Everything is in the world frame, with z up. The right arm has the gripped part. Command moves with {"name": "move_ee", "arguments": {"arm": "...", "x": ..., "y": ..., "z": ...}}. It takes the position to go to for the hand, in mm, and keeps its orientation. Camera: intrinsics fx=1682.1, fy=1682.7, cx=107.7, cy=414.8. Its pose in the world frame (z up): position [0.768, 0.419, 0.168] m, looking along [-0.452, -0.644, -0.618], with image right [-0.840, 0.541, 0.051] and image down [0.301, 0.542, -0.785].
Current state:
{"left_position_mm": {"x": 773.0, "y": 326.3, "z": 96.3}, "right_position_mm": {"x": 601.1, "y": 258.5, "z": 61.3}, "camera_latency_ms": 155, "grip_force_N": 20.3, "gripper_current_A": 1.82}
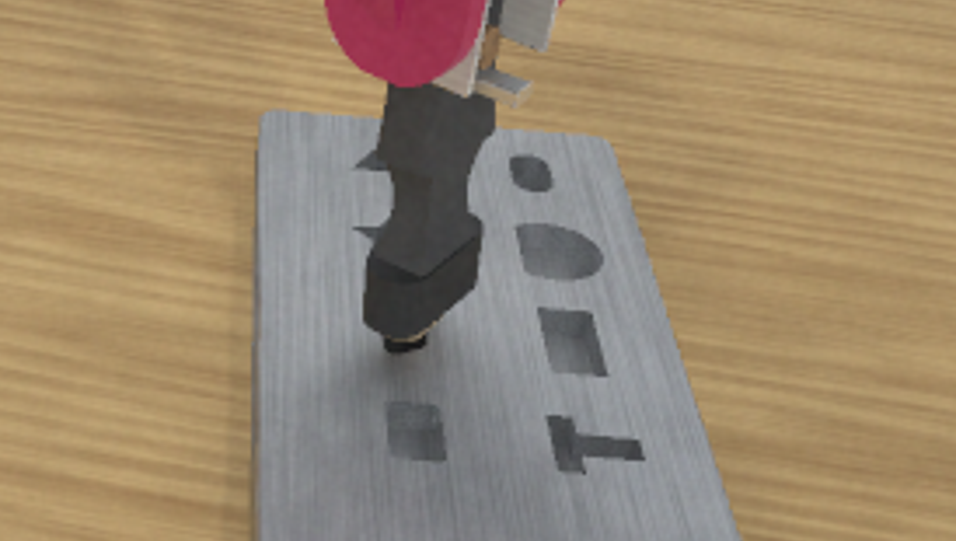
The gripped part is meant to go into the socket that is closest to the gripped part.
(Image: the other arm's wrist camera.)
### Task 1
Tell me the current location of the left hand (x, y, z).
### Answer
{"x": 773.0, "y": 326.3, "z": 96.3}

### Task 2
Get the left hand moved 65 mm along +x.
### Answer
{"name": "move_ee", "arguments": {"arm": "left", "x": 838.0, "y": 326.3, "z": 96.3}}
